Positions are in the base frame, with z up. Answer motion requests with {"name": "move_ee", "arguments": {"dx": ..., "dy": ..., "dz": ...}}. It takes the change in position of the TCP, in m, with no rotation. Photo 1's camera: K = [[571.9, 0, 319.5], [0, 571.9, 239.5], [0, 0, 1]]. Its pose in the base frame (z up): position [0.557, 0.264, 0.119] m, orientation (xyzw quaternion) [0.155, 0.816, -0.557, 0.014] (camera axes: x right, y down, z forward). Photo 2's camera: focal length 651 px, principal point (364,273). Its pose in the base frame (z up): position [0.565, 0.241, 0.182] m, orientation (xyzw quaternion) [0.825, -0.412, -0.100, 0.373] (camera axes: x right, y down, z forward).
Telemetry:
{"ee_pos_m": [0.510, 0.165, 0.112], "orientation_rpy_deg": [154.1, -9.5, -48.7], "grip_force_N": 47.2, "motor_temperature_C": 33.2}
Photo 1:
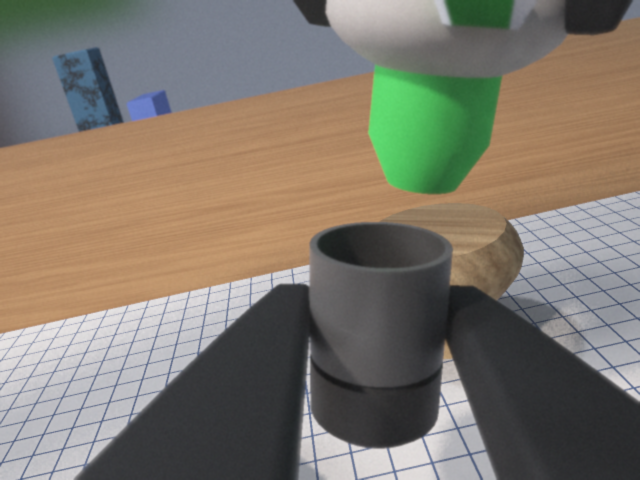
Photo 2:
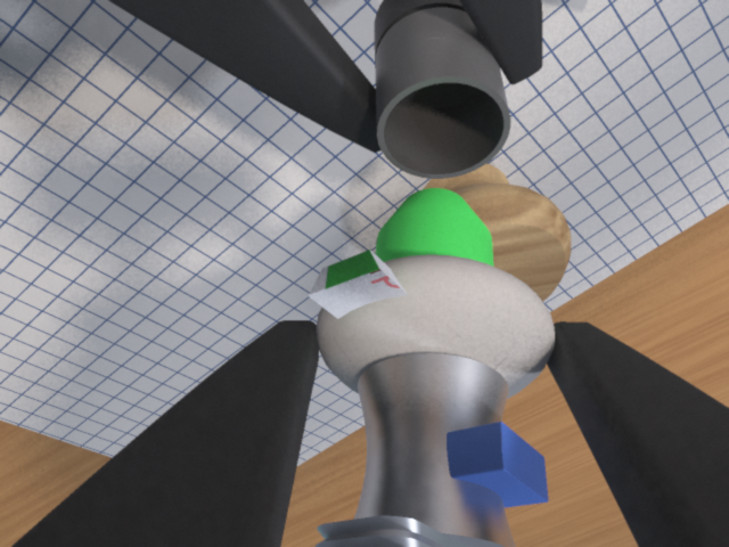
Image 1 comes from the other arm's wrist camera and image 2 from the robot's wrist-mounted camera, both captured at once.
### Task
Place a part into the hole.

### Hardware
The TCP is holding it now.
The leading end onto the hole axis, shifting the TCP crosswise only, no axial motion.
{"name": "move_ee", "arguments": {"dx": 0.011, "dy": 0.008, "dz": 0.002}}
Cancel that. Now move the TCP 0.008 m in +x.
{"name": "move_ee", "arguments": {"dx": 0.008, "dy": 0.000, "dz": 0.000}}
